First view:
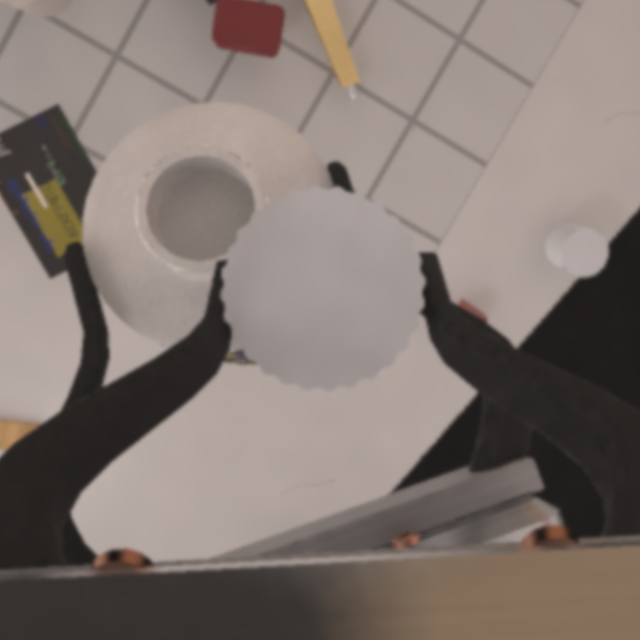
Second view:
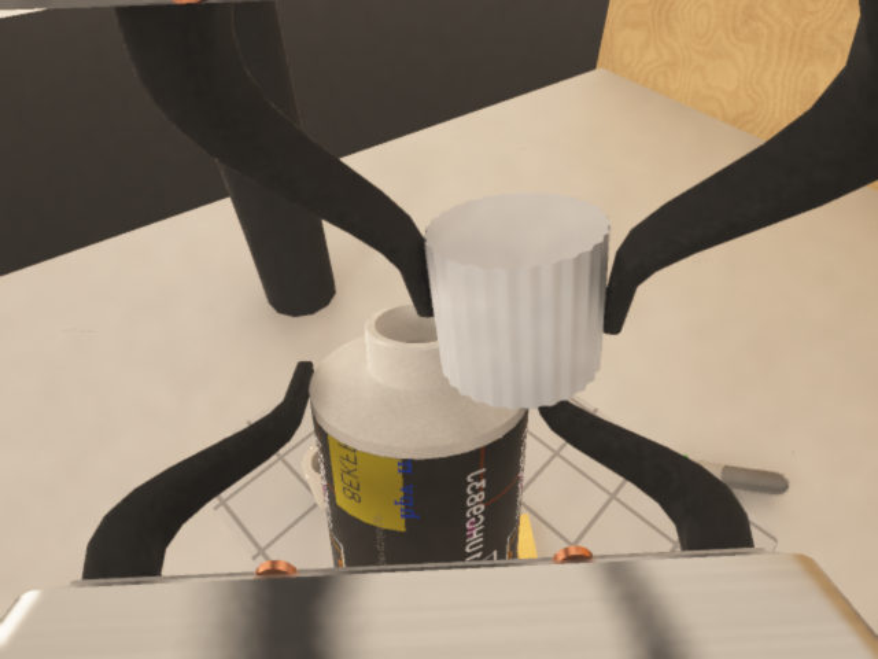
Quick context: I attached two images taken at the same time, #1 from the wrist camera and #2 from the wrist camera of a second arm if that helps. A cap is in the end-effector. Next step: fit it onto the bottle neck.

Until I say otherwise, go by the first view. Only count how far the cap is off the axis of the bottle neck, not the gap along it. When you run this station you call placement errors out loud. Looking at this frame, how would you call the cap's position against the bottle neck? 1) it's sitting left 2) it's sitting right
2
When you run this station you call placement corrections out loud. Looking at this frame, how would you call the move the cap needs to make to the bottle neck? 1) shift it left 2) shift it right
1
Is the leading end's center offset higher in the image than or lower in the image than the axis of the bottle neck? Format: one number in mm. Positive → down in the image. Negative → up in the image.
15.0
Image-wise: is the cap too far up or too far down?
Too far down
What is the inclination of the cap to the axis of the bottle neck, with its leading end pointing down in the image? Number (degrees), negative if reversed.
-8
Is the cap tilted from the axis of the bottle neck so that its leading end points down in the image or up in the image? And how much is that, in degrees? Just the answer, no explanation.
up, 8 degrees
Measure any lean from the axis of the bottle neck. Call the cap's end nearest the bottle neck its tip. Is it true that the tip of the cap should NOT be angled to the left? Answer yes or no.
no
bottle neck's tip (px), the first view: (200, 207)
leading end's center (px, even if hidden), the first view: (334, 285)
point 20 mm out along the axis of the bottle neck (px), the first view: (179, 179)
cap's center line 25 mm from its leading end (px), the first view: (323, 288)
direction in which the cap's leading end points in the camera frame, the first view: [0.03, 0.05, 1.00]
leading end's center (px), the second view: (519, 355)
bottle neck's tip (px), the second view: (418, 322)
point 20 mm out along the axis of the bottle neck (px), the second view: (415, 237)
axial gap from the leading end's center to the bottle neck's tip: 3.2 mm
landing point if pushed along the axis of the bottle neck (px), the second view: (518, 370)
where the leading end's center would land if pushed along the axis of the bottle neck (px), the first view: (334, 288)
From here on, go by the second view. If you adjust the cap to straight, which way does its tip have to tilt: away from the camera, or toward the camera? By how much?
Toward the camera, 7 degrees
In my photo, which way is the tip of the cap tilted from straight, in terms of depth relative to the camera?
Away from the camera
